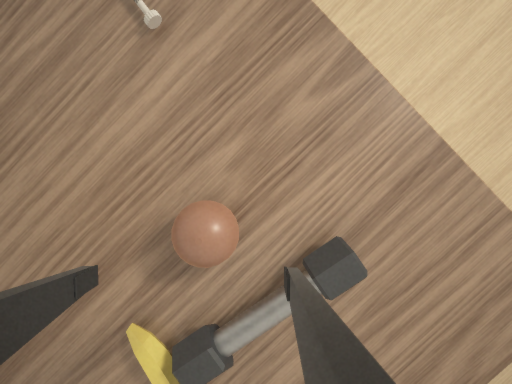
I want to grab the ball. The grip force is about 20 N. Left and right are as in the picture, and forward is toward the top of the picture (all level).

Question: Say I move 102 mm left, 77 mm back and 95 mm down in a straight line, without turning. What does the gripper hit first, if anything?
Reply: Nothing
